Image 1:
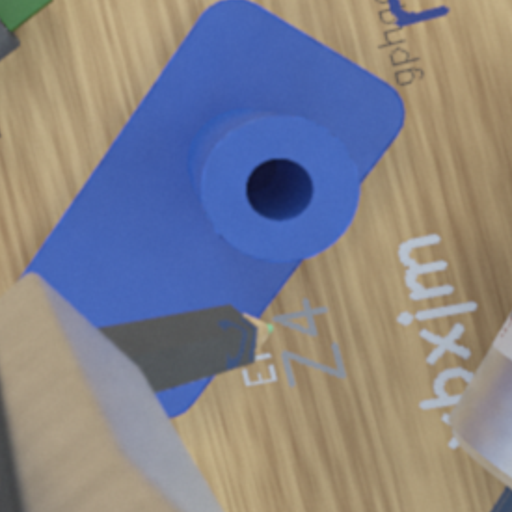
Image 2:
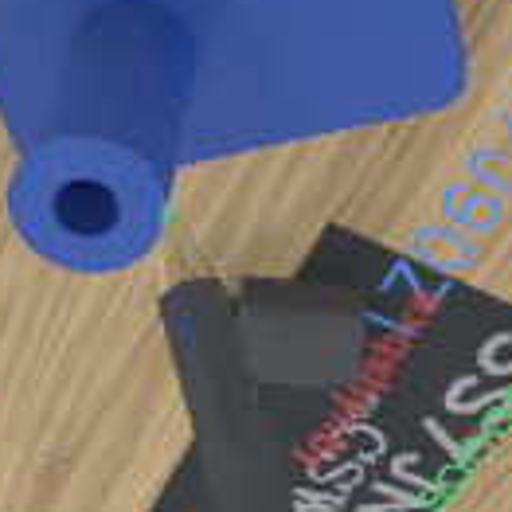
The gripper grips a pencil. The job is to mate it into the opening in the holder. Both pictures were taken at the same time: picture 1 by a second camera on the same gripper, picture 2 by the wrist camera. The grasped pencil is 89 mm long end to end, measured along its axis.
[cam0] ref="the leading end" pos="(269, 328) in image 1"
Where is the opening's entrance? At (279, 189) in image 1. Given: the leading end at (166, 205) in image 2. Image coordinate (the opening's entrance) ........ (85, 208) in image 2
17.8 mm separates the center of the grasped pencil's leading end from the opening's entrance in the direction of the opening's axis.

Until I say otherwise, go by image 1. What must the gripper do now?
Tilt the pencil's back end 29 degrees right and 5 degrees toward the bottom of the picture, pivoting on its leading end. Shift the pencil 3 mm right and 18 mm toward the top of the picture. Then slide it straight in.
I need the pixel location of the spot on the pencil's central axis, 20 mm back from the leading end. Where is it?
(206, 343)
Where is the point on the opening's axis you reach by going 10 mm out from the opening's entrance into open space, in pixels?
(288, 196)
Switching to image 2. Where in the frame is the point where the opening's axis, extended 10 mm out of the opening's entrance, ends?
(74, 246)
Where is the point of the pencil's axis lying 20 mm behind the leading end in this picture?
(204, 339)
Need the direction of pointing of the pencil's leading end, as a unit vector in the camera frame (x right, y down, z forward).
[-0.29, -0.89, 0.36]
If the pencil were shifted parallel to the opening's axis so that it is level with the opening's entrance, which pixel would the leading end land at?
(179, 139)
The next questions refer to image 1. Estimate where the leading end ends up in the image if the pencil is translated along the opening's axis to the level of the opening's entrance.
(255, 300)
